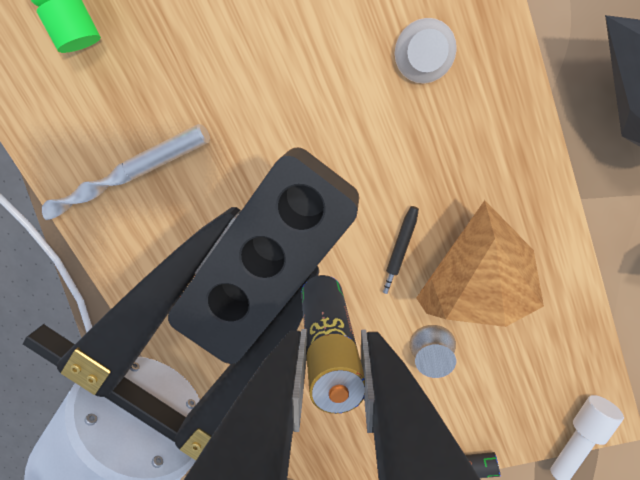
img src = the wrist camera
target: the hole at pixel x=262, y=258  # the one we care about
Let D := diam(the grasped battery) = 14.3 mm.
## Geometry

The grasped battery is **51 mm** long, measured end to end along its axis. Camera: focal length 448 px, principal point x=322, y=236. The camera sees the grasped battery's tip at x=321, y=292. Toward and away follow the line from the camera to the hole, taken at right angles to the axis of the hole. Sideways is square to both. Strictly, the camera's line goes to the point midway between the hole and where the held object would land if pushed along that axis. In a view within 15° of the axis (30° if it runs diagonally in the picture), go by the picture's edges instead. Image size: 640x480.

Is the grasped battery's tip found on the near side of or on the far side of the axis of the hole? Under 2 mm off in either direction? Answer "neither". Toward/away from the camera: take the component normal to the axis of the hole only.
Far side
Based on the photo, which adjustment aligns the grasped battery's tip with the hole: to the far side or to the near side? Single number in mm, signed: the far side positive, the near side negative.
-3
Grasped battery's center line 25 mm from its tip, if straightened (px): x=312, y=330
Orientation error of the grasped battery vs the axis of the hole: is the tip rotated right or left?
Left
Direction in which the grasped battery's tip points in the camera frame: [-0.08, -0.37, 0.93]
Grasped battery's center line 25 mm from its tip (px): x=328, y=333
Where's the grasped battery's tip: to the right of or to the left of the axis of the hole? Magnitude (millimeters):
24 mm right
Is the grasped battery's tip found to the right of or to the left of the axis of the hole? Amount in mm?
24 mm right
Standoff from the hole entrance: 2 mm
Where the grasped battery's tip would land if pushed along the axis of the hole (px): x=322, y=290
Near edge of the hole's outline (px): x=269, y=239
